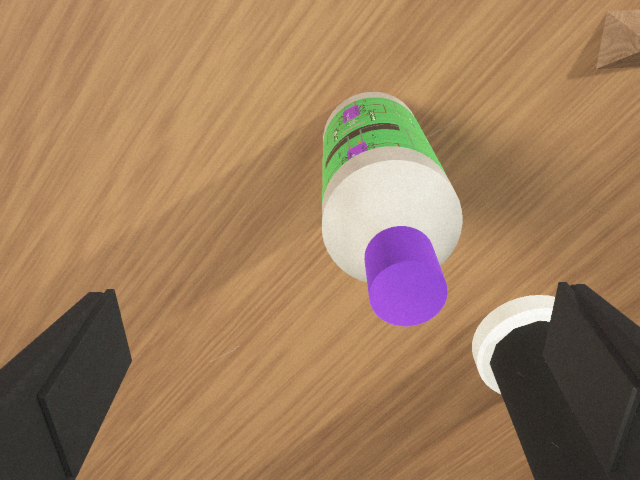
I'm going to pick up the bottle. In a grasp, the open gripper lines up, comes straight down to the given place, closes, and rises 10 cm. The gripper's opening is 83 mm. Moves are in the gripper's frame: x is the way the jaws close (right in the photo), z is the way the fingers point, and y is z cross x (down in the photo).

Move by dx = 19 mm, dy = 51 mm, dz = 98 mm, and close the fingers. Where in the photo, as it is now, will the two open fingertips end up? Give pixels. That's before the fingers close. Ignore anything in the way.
(278, 278) and (485, 274)

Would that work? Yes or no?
Yes

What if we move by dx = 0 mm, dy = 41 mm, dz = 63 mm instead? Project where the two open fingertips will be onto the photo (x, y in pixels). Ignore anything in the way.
(210, 309) and (457, 306)

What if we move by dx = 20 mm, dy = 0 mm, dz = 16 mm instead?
(235, 280) and (612, 273)

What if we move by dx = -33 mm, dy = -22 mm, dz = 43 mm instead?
(33, 149) and (366, 142)
